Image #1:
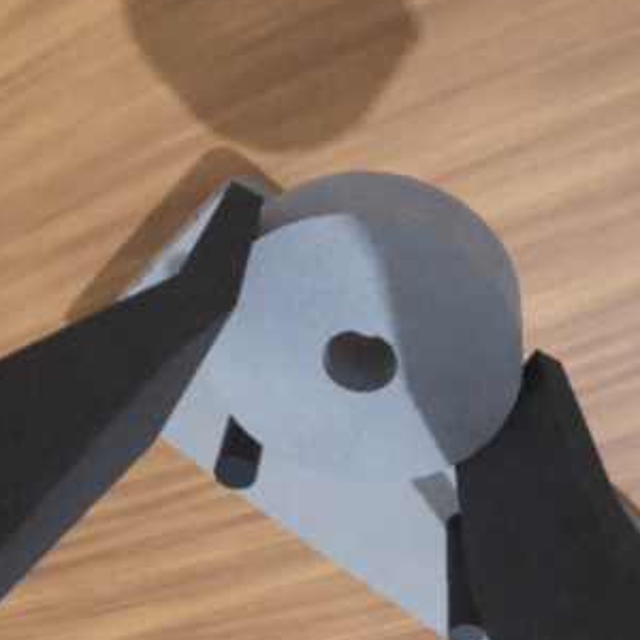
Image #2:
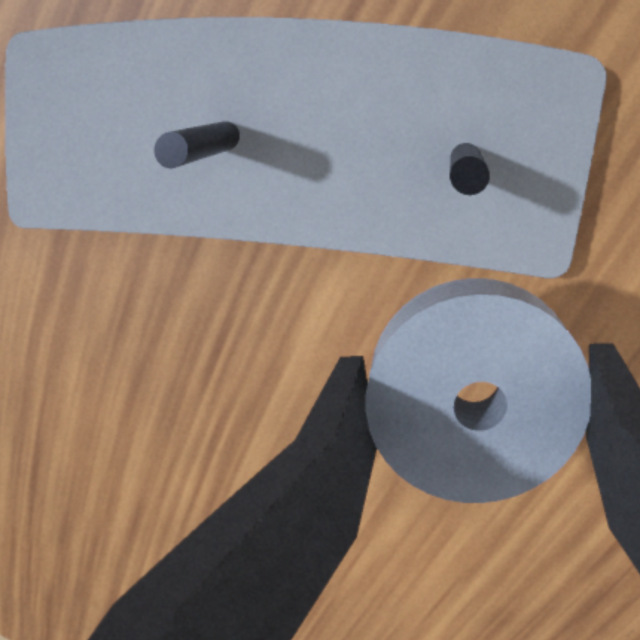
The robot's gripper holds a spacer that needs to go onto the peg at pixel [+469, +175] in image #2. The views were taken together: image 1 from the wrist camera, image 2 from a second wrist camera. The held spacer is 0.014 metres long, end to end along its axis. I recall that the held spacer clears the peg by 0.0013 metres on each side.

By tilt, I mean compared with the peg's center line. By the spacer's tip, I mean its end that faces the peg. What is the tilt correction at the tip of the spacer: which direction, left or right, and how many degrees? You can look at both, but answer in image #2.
Right, 3.2°

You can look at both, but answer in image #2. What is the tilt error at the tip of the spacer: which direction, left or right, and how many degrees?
Left, 3.2°

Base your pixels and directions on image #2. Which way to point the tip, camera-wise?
Toward the camera.

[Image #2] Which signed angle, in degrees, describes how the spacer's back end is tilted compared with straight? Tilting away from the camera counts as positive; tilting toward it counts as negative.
-4.1°

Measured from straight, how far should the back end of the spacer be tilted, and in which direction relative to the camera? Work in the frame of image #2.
4.1°, away from the camera

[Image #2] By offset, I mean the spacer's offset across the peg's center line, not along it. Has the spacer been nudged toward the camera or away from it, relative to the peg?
Away from it
